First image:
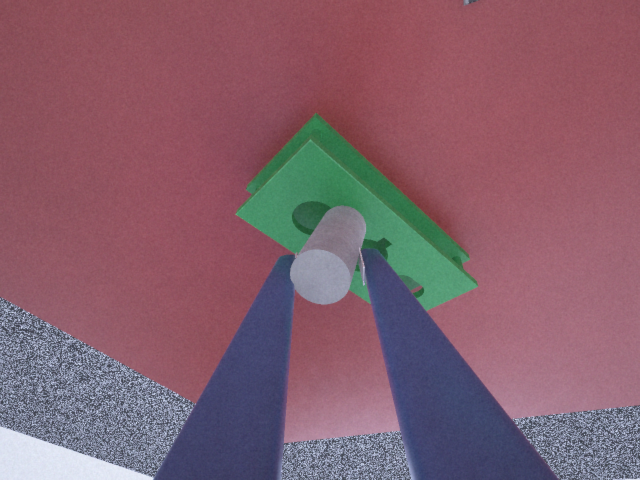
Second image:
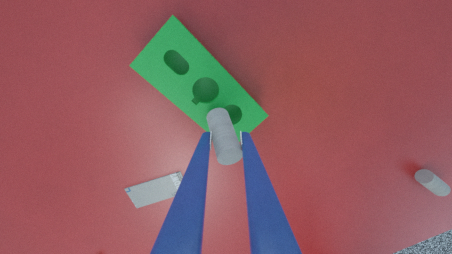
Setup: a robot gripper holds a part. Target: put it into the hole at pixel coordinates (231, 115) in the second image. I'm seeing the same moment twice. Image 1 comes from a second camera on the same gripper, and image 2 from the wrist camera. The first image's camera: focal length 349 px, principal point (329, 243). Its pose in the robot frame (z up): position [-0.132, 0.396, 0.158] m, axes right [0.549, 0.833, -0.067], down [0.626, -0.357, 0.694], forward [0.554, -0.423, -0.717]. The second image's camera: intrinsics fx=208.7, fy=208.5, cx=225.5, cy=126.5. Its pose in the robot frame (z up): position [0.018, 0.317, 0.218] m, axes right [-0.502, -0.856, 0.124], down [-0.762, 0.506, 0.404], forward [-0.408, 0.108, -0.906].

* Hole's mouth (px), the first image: (314, 219)
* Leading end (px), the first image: (343, 227)
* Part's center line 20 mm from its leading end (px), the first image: (335, 245)
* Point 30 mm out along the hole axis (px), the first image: (306, 268)
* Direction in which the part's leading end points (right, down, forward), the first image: [0.20, -0.39, 0.90]
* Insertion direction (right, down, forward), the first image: [0.07, -0.69, 0.72]
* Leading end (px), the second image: (217, 116)
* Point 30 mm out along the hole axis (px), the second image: (236, 128)
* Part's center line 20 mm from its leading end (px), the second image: (222, 132)
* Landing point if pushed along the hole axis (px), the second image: (217, 114)
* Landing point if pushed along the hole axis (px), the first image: (343, 220)
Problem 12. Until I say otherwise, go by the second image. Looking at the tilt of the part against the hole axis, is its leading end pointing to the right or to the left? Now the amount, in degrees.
1 deg left
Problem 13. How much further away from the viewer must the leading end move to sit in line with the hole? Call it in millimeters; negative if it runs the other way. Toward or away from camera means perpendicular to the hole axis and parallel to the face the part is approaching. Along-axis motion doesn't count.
4.7
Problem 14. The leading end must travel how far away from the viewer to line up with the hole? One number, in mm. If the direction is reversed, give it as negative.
4.7
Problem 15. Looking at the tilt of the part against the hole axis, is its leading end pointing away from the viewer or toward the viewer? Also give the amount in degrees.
22 deg toward
